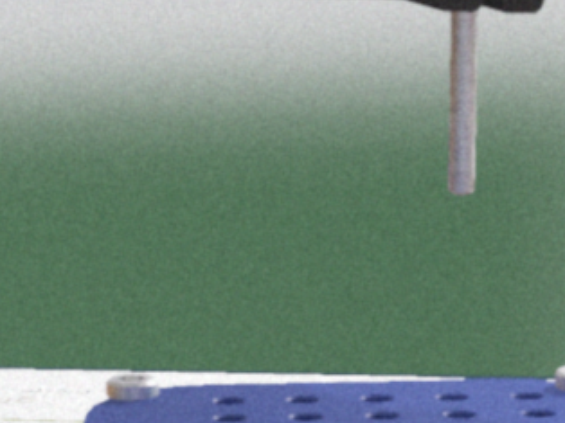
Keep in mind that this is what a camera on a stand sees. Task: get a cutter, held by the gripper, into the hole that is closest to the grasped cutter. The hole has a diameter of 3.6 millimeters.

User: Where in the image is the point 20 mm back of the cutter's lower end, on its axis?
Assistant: [464, 35]
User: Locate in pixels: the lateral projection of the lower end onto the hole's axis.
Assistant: [449, 193]
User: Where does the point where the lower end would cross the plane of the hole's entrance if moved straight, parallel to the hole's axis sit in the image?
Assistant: [463, 394]
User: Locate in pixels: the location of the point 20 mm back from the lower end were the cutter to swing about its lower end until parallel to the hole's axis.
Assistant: [459, 30]
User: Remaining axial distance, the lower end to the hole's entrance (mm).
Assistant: 25.8 mm
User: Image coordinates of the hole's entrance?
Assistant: [452, 397]
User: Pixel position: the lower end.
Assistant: [461, 191]
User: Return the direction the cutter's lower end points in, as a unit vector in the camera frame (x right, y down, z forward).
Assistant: [0.06, 0.94, 0.34]
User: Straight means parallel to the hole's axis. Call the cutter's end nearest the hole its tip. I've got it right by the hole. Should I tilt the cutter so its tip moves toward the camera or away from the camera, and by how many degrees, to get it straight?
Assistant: Tip toward the camera, 11°
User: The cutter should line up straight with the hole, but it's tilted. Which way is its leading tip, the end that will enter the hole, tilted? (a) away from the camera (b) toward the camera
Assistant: a
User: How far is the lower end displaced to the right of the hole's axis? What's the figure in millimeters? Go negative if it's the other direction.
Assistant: 1.4
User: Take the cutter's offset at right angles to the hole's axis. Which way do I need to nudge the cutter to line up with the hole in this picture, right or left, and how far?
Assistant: Left, 1.4 mm
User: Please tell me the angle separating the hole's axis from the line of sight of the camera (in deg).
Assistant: 77°
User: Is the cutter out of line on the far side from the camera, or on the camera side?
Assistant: On the far side from the camera, 1.5 mm.
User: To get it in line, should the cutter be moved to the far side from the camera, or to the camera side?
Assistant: To the camera side, 1.5 mm.
